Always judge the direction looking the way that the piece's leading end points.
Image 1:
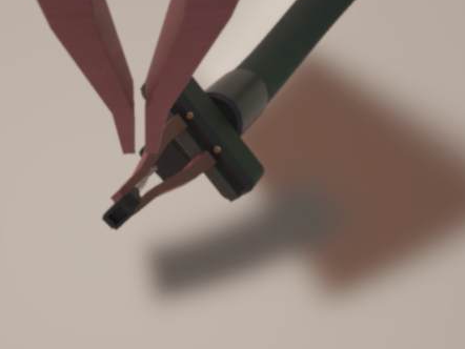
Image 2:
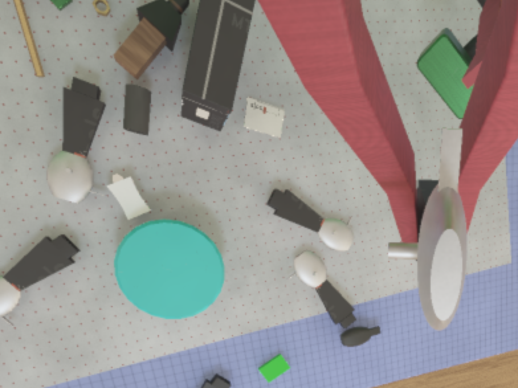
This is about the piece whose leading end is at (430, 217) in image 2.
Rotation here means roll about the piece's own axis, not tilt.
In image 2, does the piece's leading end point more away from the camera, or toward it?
away
